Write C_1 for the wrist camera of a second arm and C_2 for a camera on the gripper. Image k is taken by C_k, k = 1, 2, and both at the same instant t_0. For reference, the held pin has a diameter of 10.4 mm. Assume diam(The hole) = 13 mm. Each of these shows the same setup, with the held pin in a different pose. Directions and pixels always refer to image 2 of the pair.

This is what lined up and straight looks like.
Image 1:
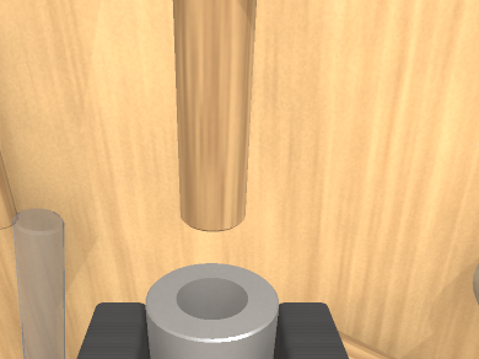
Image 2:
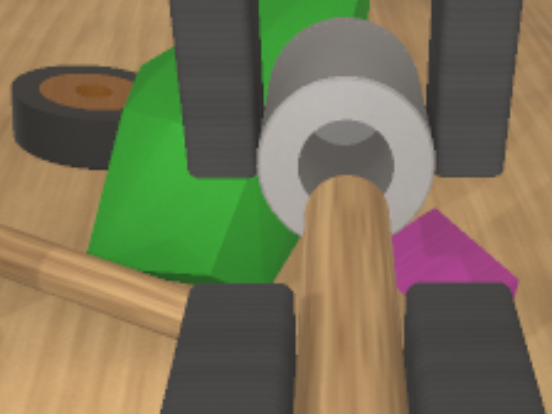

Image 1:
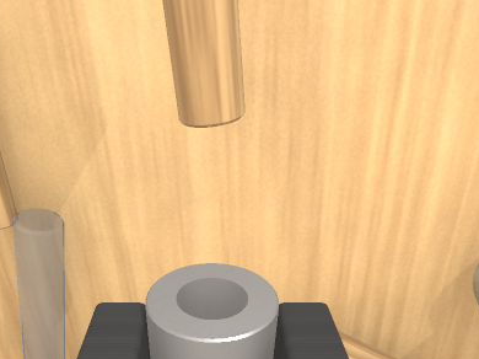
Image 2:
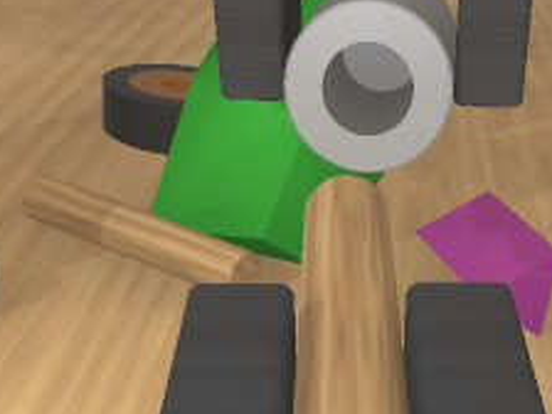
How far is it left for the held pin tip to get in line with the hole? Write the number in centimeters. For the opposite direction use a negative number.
0.28
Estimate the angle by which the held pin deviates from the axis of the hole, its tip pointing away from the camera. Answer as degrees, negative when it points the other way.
-2
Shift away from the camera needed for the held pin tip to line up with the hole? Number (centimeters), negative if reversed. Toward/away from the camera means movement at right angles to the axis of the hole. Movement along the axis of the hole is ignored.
-0.79
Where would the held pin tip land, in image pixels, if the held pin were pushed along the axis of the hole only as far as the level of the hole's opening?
[367, 149]

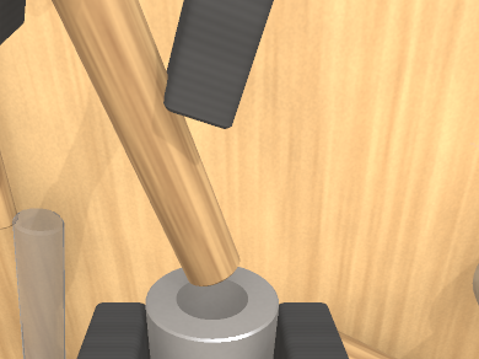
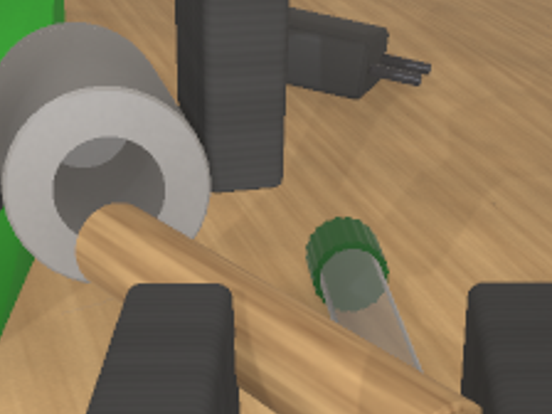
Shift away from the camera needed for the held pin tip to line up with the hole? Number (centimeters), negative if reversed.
-0.54
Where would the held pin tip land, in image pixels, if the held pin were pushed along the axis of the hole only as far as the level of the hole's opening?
[110, 237]
